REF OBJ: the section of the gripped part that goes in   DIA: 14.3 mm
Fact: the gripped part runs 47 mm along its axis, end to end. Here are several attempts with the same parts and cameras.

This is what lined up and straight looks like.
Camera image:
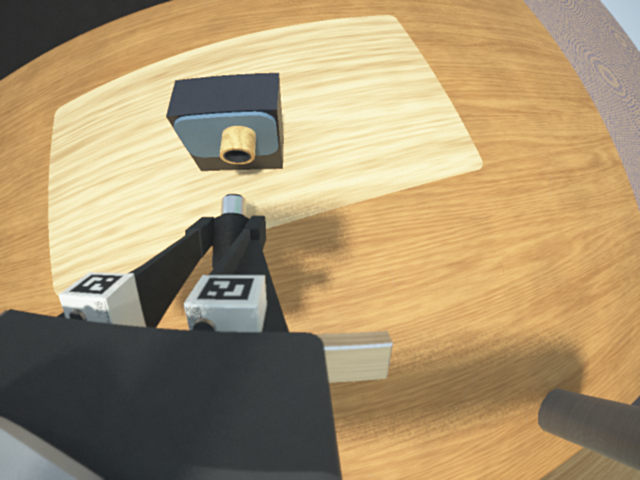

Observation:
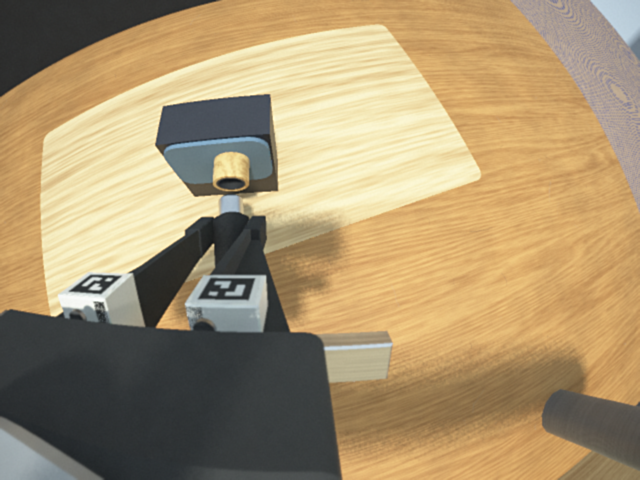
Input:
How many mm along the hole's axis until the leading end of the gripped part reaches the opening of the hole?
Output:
7.7 mm

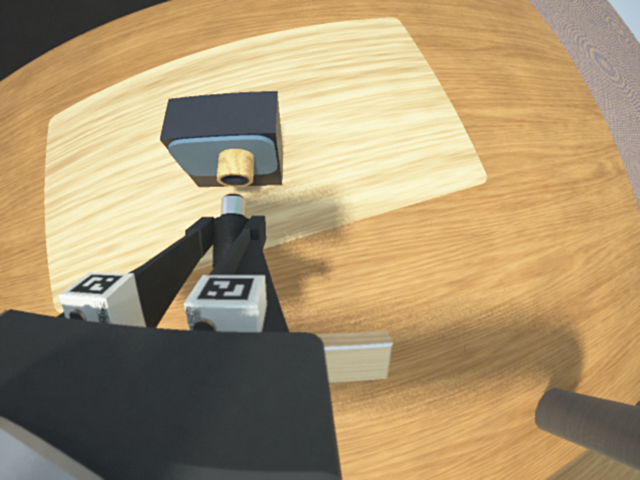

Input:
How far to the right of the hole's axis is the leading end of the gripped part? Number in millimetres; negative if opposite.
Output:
0.0

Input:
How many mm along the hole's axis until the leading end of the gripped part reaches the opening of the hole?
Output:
9.8 mm

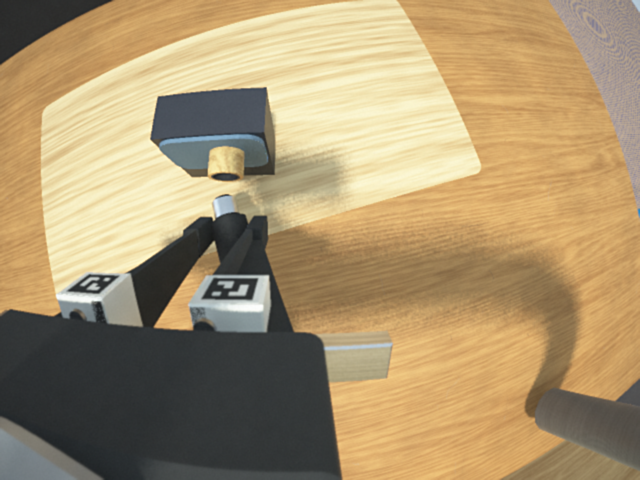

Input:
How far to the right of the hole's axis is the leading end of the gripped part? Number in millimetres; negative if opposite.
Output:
-1.0

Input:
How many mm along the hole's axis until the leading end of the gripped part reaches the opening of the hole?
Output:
13.1 mm

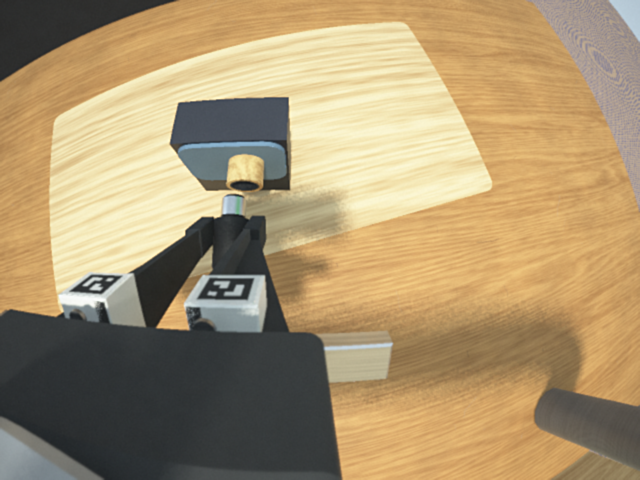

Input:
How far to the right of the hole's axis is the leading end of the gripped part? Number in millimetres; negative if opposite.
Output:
-5.3

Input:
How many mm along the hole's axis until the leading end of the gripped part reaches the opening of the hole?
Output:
7.0 mm

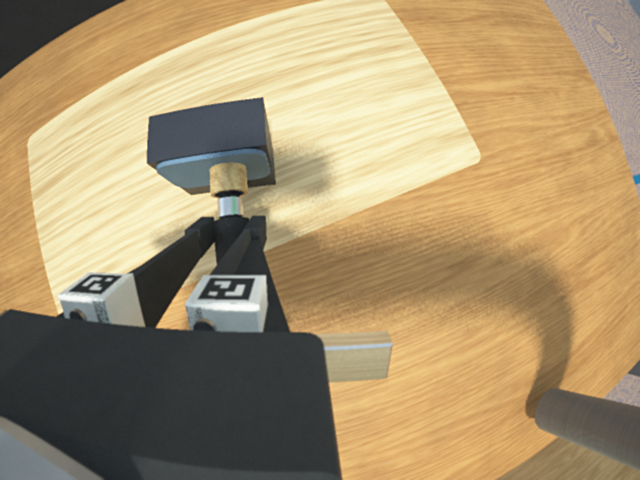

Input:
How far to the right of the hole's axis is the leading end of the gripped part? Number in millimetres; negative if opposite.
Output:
0.0

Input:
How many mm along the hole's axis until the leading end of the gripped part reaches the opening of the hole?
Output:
1.2 mm

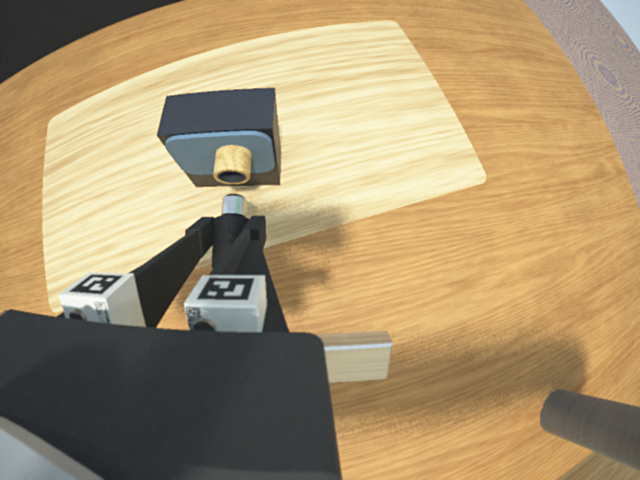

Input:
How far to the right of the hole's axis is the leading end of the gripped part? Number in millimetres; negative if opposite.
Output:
2.7

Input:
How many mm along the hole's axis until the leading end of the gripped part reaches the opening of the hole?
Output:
10.8 mm
